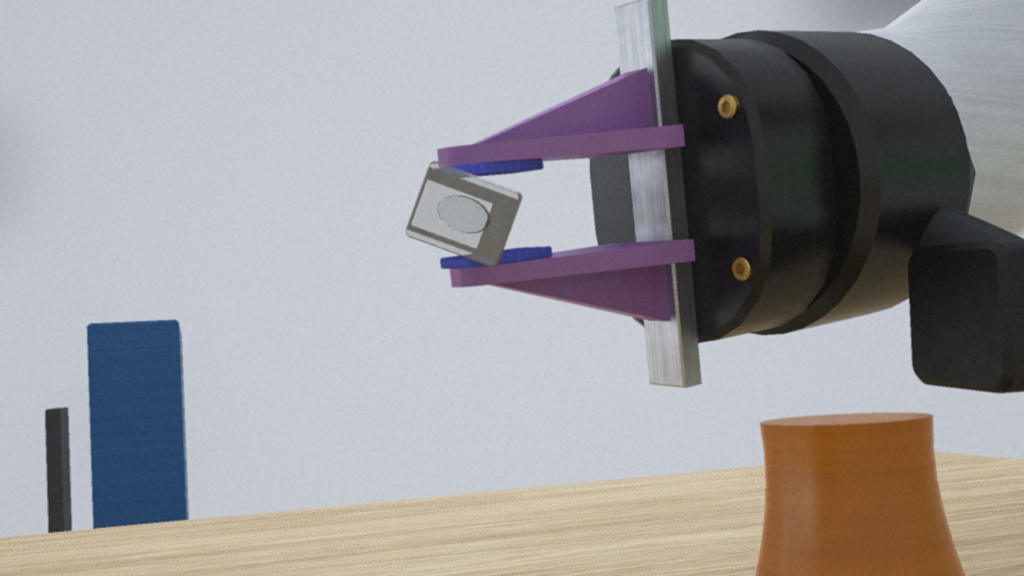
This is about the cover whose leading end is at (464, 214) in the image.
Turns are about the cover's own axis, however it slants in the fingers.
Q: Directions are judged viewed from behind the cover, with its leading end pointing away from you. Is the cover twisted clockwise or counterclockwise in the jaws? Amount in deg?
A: 26° counterclockwise

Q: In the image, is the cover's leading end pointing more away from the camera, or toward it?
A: Toward

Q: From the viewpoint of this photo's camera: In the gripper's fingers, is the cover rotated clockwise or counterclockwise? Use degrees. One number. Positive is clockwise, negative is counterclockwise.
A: 26

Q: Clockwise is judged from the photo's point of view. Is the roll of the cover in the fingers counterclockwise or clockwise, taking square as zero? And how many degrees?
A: 26° clockwise
